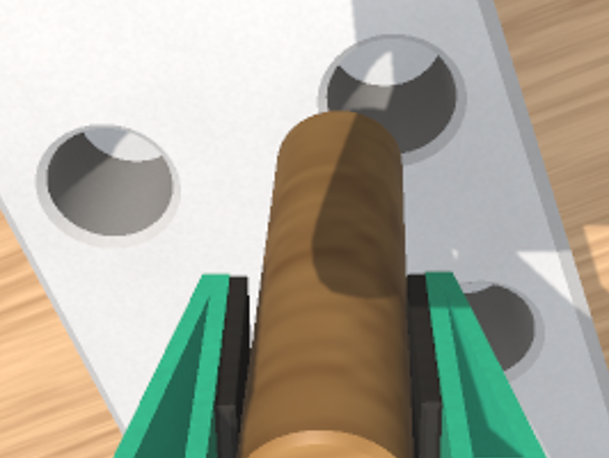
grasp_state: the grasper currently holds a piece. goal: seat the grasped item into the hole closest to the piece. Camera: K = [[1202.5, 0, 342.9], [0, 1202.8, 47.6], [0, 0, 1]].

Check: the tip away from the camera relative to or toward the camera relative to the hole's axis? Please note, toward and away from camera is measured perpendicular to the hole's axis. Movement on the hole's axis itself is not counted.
away

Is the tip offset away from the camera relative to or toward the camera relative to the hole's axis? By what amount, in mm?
away, 7.1 mm

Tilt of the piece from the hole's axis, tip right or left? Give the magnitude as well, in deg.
right, 2°

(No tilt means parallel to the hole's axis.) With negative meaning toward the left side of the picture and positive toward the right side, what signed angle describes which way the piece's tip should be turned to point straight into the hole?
-2°

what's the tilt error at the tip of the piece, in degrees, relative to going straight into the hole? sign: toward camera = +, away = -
+2°

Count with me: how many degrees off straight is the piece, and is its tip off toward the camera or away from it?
2 degrees, toward the camera.

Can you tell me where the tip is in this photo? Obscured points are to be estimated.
[339, 161]

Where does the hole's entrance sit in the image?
[392, 102]

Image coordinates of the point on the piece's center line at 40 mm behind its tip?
[328, 382]

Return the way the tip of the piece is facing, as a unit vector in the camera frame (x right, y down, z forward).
[0.02, -0.45, 0.89]

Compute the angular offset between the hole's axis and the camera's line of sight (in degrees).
28°

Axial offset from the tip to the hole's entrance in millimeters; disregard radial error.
2.0 mm

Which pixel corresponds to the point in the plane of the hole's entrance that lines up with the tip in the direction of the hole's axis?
[339, 153]
